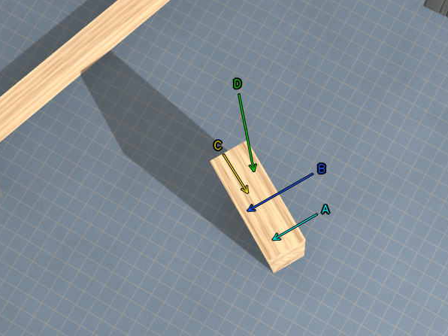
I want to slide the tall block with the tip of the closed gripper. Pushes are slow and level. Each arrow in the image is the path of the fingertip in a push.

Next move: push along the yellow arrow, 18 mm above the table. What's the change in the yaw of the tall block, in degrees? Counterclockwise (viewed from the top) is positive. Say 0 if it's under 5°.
0

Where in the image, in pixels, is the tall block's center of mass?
[261, 213]

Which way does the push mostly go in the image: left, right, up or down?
down

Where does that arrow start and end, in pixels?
From [223, 154] to [247, 192]
